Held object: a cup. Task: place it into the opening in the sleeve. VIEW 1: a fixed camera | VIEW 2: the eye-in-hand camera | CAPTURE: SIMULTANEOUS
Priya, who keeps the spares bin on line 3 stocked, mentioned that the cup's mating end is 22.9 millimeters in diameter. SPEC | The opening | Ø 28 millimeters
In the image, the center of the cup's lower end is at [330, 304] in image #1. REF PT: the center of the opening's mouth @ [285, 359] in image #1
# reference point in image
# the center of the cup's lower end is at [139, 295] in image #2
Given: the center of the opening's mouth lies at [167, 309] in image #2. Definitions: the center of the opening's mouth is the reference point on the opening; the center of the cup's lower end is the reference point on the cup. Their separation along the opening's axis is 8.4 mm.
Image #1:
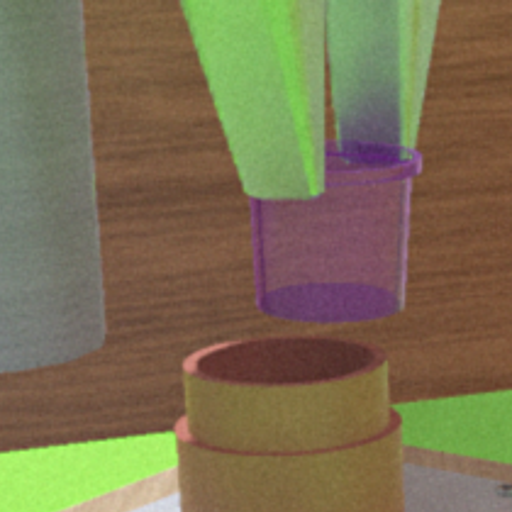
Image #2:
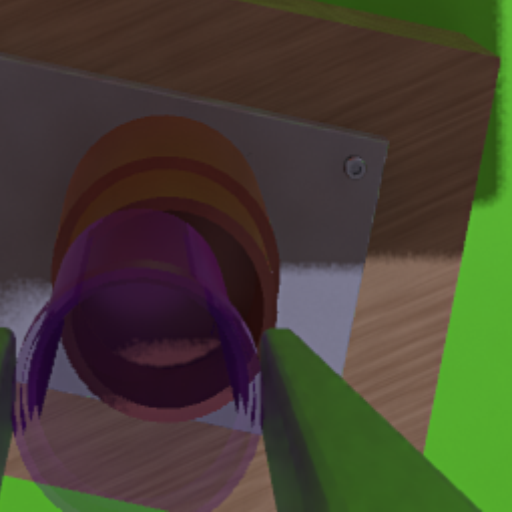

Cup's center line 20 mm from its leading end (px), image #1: [329, 175]
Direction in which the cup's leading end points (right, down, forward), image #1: [0.00, 0.93, 0.36]
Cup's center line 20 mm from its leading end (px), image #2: [138, 384]
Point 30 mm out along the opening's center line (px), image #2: [174, 459]
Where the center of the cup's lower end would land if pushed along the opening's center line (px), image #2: [139, 265]
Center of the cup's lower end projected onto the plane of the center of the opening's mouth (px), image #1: [332, 356]
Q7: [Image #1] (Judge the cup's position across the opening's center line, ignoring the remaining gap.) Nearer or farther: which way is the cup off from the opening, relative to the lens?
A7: Farther
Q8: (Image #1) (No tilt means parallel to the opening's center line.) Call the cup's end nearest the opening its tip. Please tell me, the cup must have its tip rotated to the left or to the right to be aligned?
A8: To the right.
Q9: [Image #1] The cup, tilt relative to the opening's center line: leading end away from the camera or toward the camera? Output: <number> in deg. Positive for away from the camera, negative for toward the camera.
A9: 1
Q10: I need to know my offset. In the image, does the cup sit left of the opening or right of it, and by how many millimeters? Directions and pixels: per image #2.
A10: Left of it, 3.9 mm
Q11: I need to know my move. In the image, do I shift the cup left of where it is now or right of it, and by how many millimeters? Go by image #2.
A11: Right of it, 3.9 mm
